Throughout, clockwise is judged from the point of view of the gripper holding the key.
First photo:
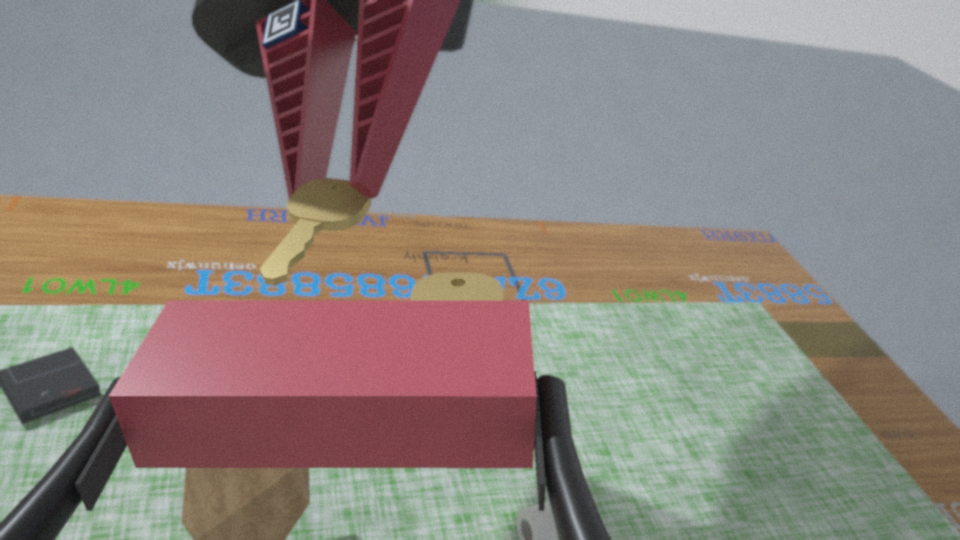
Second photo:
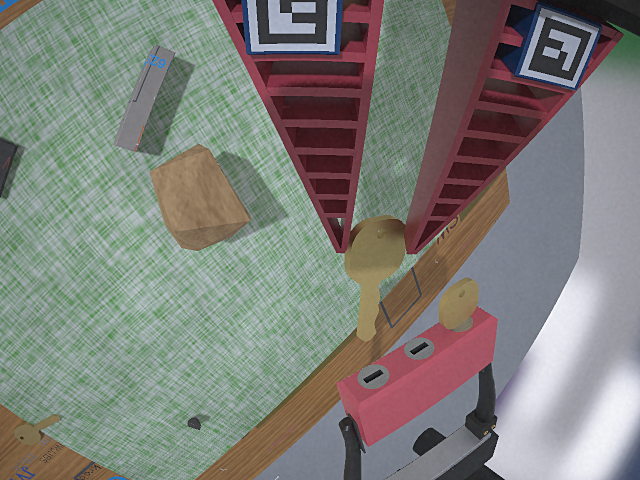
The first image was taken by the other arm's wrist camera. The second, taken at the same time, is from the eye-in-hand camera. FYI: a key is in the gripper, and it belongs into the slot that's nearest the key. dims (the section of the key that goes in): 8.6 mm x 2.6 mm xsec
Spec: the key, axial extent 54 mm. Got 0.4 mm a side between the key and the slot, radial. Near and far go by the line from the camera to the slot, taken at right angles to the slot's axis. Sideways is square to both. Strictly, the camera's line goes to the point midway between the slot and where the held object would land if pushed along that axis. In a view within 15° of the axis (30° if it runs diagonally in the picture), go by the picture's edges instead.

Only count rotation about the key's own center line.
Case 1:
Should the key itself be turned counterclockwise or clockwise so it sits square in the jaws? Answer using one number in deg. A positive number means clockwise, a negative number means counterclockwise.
27
